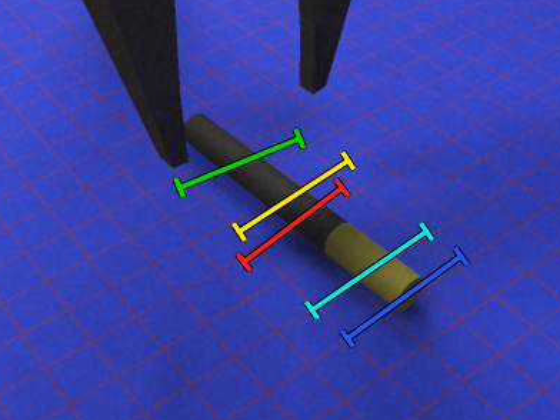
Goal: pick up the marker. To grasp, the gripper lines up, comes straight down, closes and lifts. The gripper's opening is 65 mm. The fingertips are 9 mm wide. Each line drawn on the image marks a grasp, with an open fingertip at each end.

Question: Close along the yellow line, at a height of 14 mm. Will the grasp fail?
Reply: Yes.
